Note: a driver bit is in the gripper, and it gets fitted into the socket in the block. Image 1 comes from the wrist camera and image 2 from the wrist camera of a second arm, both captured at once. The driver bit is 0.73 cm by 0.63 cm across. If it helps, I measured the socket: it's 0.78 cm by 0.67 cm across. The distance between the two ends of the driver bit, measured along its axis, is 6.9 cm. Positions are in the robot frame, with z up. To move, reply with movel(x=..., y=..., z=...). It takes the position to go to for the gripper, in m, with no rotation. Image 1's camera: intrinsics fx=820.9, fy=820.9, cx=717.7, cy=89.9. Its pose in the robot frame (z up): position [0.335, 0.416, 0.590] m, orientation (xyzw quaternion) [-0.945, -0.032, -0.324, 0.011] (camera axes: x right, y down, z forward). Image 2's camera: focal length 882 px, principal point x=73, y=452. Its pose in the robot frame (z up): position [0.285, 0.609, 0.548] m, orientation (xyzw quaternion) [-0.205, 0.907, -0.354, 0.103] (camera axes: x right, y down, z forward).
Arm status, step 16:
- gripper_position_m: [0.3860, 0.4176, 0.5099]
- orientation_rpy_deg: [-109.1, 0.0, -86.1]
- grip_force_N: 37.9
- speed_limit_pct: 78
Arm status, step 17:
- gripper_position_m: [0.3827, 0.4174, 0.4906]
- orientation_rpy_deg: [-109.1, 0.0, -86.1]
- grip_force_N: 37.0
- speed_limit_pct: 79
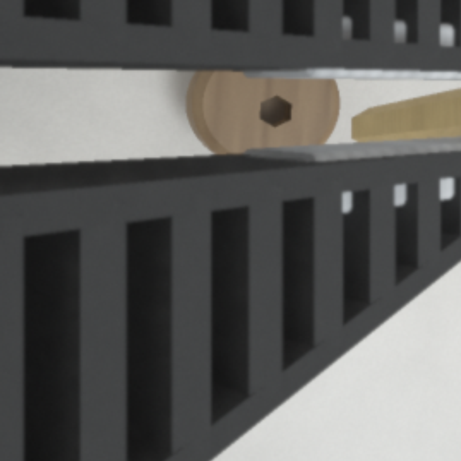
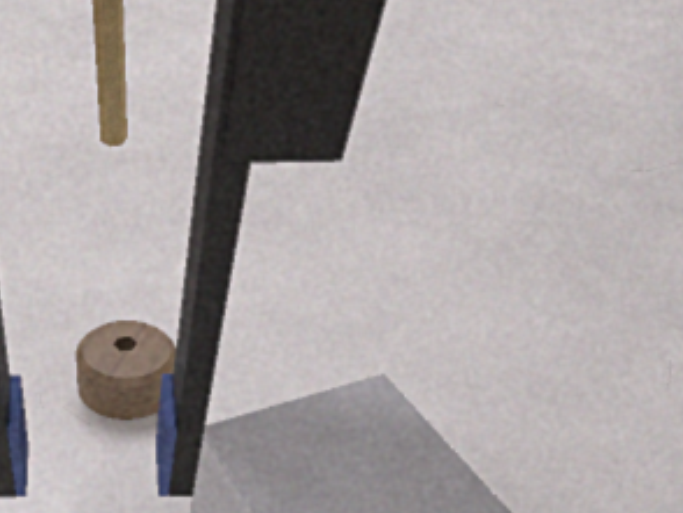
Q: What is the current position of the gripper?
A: [0.3827, 0.4174, 0.4906]
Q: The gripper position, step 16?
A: [0.3860, 0.4176, 0.5099]
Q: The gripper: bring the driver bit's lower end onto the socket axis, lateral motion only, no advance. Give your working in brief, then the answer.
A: Now at [0.3827, 0.4174, 0.4906]
Move by [-0.0038, 0.0014, 0.0000]
x: 0.3827 - 0.0038 = 0.3789
y: 0.4174 + 0.0014 = 0.4188
z: 0.4906 + 0.0000 = 0.4906
Answer: movel(x=0.3789, y=0.4188, z=0.4906)
